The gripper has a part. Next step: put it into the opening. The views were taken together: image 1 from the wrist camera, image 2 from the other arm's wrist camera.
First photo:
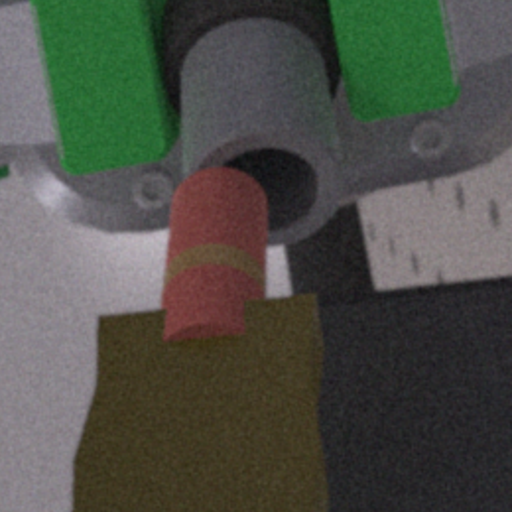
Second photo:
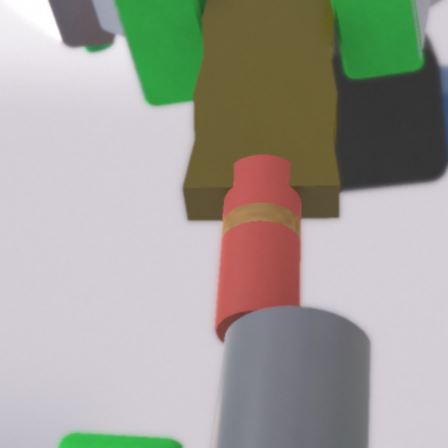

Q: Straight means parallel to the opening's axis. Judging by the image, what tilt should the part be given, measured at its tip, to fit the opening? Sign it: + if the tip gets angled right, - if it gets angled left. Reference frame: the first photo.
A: -4.5°
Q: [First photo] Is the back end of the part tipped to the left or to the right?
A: left
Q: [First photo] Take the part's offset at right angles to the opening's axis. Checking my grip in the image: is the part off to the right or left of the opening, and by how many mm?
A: Left, 3.5 mm
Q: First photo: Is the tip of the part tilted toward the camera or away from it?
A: away
